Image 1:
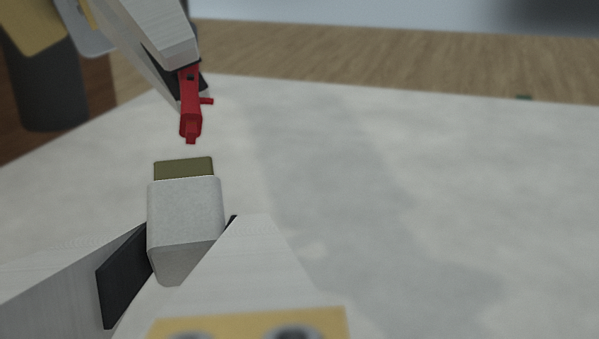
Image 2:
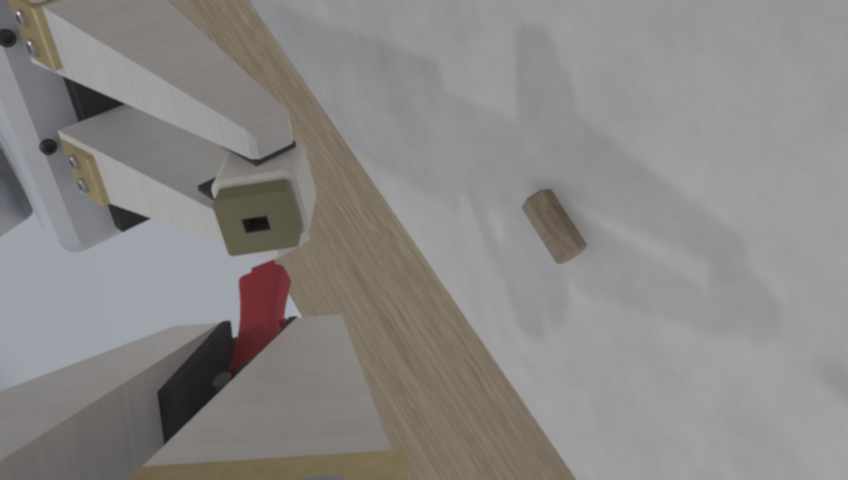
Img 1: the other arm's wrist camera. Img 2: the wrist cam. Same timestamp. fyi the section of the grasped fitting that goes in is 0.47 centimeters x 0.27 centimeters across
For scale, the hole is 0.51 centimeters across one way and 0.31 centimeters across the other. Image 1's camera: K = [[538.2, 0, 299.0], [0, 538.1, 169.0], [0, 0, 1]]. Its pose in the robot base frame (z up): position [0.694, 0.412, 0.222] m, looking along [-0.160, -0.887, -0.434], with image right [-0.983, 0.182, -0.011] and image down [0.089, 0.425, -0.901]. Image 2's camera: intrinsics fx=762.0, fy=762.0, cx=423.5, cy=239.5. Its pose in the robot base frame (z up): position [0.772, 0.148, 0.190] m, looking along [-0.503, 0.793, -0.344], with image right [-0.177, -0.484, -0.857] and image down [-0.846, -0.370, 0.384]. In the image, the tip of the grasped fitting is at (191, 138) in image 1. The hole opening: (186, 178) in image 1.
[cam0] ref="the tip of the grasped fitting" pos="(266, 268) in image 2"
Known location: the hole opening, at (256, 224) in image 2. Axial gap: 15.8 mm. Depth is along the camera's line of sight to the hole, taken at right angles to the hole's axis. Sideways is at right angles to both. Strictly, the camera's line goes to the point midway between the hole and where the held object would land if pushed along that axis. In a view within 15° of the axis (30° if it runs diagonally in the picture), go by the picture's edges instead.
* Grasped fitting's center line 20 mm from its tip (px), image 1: (189, 91)
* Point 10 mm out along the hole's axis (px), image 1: (184, 146)
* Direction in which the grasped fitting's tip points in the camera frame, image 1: [0.16, 0.73, -0.67]
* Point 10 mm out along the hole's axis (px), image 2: (248, 249)
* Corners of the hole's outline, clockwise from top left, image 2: (242, 219), (266, 216), (270, 229), (246, 232)
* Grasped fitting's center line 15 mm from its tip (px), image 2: (262, 313)
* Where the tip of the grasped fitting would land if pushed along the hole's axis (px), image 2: (277, 227)
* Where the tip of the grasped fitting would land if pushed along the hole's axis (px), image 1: (194, 187)
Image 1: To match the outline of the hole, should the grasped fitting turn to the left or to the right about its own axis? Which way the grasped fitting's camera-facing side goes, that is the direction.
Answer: Left
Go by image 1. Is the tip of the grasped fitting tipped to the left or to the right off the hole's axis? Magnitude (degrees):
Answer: 1° left
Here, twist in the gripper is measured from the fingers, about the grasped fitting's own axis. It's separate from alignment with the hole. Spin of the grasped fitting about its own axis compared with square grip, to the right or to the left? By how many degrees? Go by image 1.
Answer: 16° right
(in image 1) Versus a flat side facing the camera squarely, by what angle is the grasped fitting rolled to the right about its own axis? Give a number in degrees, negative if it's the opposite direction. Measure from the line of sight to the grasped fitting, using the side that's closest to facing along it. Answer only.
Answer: 6
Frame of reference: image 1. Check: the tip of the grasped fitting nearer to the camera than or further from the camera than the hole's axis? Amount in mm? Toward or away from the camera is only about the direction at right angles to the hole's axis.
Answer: 4 mm further
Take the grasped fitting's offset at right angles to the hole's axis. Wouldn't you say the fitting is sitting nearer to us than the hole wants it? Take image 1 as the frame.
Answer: No
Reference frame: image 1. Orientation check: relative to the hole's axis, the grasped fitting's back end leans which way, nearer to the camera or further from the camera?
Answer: Further
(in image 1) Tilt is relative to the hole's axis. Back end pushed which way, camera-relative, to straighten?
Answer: Toward the camera.
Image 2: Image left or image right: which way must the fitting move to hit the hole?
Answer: Image left
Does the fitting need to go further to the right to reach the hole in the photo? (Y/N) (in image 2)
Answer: N
